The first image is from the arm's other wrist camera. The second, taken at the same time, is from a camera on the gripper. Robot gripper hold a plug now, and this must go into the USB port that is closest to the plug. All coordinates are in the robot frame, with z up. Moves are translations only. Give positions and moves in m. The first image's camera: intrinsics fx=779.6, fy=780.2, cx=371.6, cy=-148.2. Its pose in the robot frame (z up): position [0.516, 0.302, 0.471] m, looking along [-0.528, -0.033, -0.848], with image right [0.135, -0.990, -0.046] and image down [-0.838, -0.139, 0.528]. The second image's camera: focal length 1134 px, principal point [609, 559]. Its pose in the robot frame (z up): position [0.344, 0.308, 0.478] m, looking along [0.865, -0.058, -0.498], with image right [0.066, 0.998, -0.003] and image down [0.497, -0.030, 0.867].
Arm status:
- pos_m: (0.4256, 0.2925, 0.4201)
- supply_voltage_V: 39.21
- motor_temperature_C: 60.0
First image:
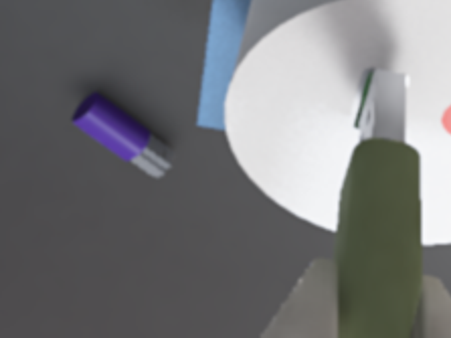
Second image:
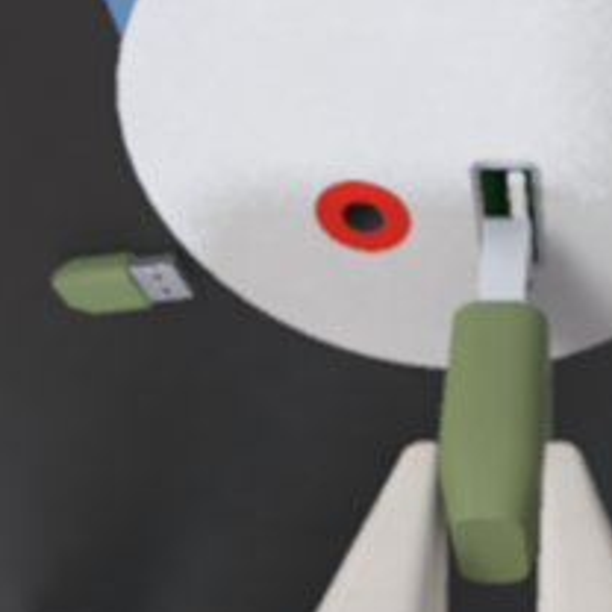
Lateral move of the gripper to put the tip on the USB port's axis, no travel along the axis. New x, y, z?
(0.4217, 0.2928, 0.4201)
